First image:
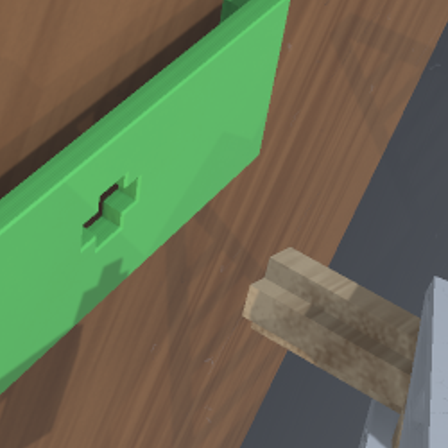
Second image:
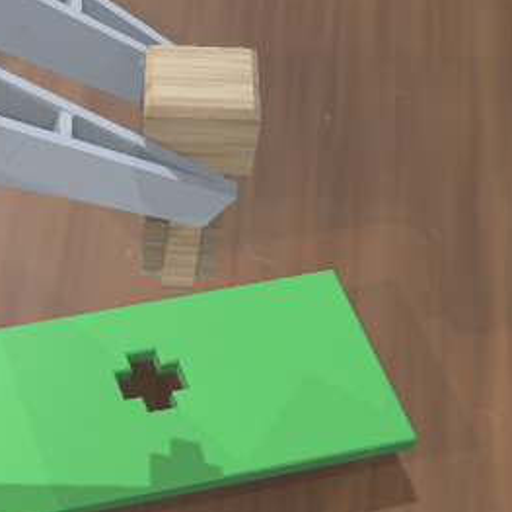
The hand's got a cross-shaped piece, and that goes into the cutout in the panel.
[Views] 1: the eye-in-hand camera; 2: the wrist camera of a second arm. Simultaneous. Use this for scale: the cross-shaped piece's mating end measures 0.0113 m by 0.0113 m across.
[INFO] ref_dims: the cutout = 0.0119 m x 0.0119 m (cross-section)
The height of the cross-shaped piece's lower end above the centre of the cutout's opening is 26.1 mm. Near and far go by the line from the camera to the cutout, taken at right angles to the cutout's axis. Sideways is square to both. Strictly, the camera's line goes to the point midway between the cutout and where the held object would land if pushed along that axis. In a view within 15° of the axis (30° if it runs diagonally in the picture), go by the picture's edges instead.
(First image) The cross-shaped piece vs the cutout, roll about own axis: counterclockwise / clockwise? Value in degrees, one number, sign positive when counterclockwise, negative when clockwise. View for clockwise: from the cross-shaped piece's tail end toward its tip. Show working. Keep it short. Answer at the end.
Across its tip, its midline runs from [261, 322] to [280, 252]
Matched to the cutout, that would run from [270, 315] to [271, 258]
So it's rolled about 21° clockwise
=> -21
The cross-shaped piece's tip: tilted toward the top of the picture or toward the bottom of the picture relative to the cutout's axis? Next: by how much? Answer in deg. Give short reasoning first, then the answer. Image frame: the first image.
Tip at [270, 287]
20 mm back along its center line: [392, 356]
If it were straight, that would be at [392, 366]
The difference has a component of 8.3 px toward the top of the picture
At about 7.58 px/mm, that's 8.3 / 7.58 = 1.1 mm
Its tail end leans asin(1.1 / 20) = 3° that way, so its tip points toward the bottom of the picture
=> Down, 3°
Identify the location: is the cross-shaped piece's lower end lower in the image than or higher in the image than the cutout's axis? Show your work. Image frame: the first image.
Tip at [270, 287], cutout at [111, 213]
Gap along the axis ≈ 26.1 mm
Pushed straight in, it lands at [116, 187]
Its miss has a component of 23.8 px toward the top of the picture
Scale that way ≈ 7.2 px/mm
Offset = 23.8 / 7.2 = 3.3 mm
=> Higher
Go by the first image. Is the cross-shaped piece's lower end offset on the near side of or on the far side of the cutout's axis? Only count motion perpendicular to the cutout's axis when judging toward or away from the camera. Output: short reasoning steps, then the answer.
The first image: tip at [270, 287], cutout at [111, 213]
The second image: tip at [176, 267], cutout at [152, 379]
Let g be the gap along the axis, d the offset away from the first image's camera, and s the offset downward in the first image
s ≈ -3.3 mm
In the first image it looks 22.9 mm out along the axis: 0.93 g + 0.37 d = 22.9
In the second image it looks -2.3 mm across the axis (right is positive): 0.94 d - 0.35 s = -2.3
Solving: g = 26.1 mm, d = -3.7 mm
=> Near side
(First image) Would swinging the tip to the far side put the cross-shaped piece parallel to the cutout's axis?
No
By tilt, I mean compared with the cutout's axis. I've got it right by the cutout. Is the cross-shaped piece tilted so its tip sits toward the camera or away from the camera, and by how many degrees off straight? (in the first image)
Tip away from the camera, 9°
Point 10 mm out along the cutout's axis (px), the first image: [168, 250]
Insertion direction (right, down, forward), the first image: [-0.84, -0.53, 0.15]
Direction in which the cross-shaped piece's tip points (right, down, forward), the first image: [-0.84, -0.45, 0.30]
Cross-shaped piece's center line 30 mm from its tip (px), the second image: [196, 122]
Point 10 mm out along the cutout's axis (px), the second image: [163, 348]
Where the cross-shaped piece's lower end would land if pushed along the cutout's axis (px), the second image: [146, 355]
